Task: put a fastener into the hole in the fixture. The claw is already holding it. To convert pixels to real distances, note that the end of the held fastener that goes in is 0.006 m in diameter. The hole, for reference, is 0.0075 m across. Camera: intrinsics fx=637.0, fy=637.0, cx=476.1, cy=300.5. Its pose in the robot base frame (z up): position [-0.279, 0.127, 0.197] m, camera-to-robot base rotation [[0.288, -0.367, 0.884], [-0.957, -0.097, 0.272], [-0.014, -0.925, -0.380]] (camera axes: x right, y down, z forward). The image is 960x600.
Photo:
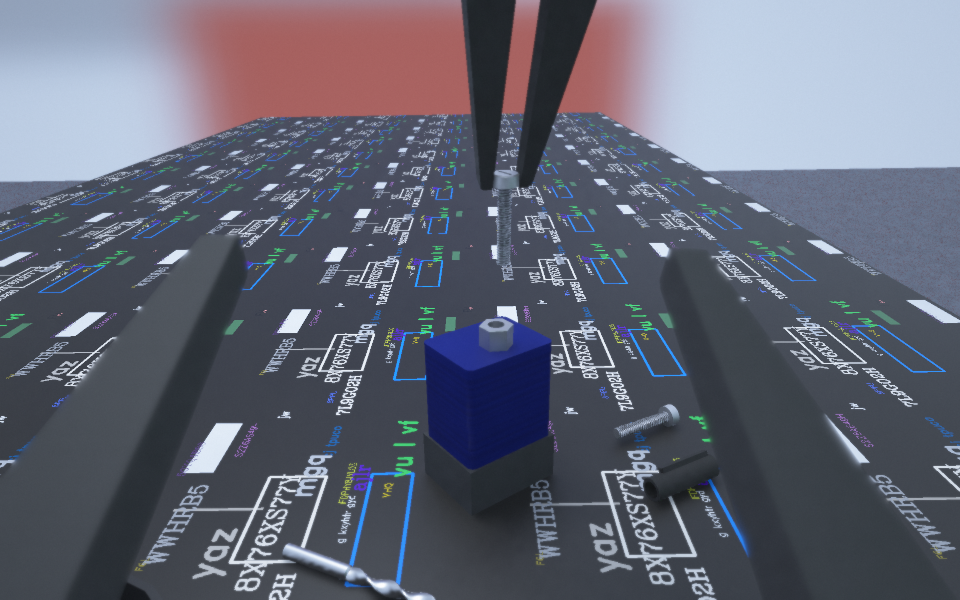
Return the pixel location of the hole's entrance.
[496, 324]

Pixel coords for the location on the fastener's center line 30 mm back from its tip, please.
[504, 194]

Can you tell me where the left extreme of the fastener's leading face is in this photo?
[496, 263]

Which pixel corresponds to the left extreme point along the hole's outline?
[487, 324]

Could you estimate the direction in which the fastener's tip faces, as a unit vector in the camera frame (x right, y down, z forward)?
[0.00, 0.91, 0.42]

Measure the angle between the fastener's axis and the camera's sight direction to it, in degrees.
68.8 degrees

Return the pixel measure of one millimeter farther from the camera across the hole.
0.9

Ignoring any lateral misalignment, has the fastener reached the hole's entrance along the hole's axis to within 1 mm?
no

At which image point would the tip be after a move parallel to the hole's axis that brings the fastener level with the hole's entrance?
[503, 322]

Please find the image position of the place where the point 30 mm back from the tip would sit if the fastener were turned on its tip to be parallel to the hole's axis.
[503, 193]

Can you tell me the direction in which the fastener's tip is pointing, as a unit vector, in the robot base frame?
[0.03, 0.03, -1.00]

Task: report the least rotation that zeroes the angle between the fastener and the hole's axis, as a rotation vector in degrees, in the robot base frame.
[-1, 2, 0]

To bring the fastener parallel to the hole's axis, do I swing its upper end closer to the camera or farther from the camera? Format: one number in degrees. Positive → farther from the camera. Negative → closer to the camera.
2.2

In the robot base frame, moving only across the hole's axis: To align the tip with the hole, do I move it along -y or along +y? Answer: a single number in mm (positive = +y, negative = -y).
2.6

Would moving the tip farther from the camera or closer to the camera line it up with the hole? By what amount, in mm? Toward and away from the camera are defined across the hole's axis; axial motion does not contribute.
closer, 1.6 mm

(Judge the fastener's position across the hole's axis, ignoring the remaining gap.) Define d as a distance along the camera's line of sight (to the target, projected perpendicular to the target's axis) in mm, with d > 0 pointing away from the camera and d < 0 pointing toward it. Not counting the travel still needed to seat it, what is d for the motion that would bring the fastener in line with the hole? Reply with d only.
-1.6

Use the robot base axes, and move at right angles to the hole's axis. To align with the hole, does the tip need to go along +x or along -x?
-x

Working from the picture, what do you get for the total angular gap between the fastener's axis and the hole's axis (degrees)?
2.4 degrees
